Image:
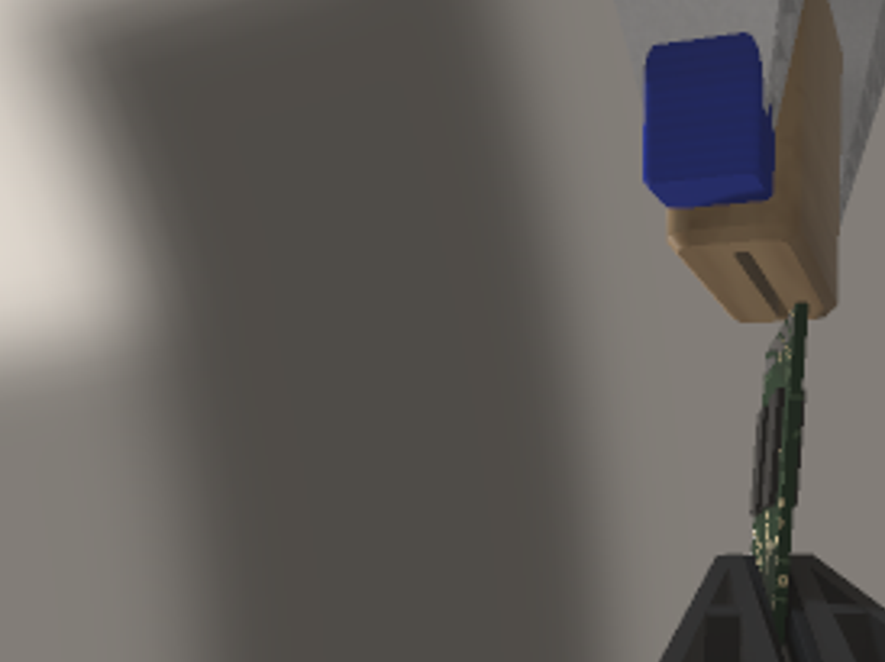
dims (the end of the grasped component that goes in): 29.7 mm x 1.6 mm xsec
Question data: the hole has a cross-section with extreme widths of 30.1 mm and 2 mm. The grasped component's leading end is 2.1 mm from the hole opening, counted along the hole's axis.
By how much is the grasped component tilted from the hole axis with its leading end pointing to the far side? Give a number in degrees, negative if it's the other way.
0
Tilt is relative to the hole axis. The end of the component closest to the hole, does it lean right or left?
It leans right.
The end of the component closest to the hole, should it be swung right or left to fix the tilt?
It should be swung left.
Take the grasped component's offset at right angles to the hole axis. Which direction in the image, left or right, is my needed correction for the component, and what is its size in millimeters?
Left, 2.8 mm
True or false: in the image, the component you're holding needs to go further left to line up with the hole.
True
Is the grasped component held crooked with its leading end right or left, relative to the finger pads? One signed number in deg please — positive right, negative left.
5
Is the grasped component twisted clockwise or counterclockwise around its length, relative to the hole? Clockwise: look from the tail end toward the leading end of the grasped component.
clockwise
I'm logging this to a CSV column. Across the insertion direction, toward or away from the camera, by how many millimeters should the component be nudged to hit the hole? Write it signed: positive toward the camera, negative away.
13.0
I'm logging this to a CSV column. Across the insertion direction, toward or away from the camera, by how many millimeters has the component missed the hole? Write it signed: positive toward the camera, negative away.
-13.0
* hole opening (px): (764, 288)
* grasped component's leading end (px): (785, 329)
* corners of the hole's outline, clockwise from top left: (732, 252), (749, 251), (792, 317), (777, 317)
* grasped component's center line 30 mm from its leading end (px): (769, 550)
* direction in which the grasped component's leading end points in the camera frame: [0.08, -1.00, 0.01]
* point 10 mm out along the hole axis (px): (763, 367)
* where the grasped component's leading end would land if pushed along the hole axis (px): (786, 314)
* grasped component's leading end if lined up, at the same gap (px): (764, 304)
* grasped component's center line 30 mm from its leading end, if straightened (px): (781, 550)
